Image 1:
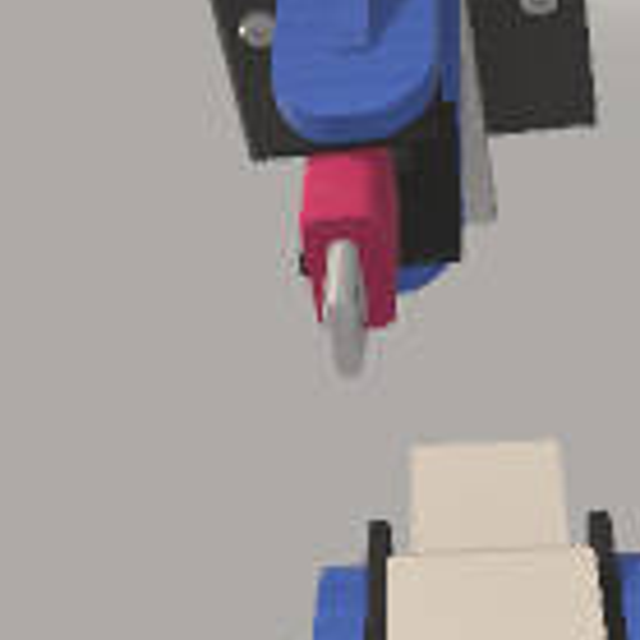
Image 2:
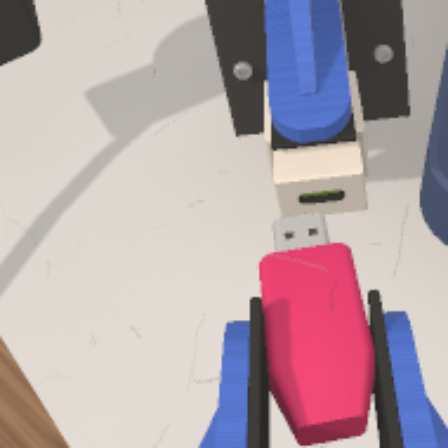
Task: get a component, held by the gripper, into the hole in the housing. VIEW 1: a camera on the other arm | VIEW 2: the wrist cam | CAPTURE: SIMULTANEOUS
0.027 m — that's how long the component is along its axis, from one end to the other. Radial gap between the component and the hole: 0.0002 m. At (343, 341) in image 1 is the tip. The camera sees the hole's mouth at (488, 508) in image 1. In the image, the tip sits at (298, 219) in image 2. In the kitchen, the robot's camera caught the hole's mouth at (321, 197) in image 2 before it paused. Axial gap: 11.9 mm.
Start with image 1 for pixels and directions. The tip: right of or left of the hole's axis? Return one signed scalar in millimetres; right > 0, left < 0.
-11.2

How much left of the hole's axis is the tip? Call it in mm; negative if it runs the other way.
11.2

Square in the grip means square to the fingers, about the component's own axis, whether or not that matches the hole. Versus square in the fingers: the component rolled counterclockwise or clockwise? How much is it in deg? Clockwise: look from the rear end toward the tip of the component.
0°

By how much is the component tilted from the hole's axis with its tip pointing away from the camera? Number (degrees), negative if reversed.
-6

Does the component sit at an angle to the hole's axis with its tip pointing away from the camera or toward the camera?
toward

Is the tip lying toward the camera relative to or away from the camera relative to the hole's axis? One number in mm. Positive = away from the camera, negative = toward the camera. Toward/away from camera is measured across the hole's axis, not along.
-2.7
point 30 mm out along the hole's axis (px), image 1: (470, 190)
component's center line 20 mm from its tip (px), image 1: (354, 172)
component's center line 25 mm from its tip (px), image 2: (328, 407)
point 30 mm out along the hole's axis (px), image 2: (338, 392)
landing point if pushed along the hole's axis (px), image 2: (295, 155)
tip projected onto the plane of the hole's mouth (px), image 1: (335, 487)

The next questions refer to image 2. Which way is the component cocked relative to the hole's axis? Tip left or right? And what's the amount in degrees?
left, 6°
